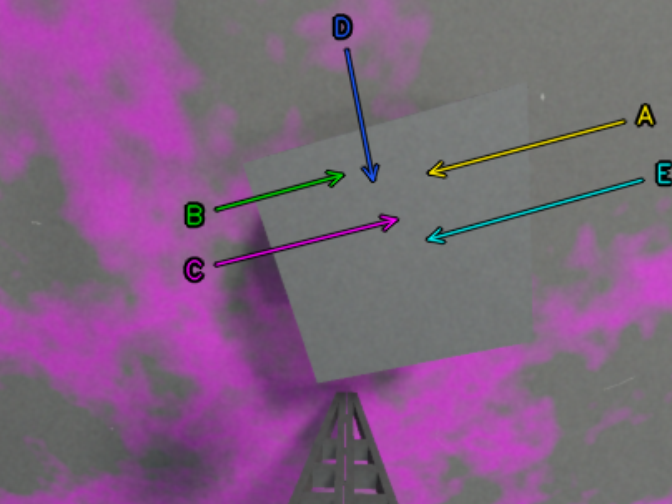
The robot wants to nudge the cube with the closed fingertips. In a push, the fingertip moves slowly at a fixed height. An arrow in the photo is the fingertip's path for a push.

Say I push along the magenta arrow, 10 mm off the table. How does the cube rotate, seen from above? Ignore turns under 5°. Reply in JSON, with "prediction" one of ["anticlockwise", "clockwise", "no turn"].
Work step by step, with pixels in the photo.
The push goes from (216, 264) to (395, 219).
In the photo, it goes mostly right.
The center of mass is at (391, 232). Projected to the push's height, it's at (387, 221).
The push's line passes through the center of mass.
Pushing right, through the center of mass, slides it with almost no turn.
Answer: {"prediction": "no turn"}
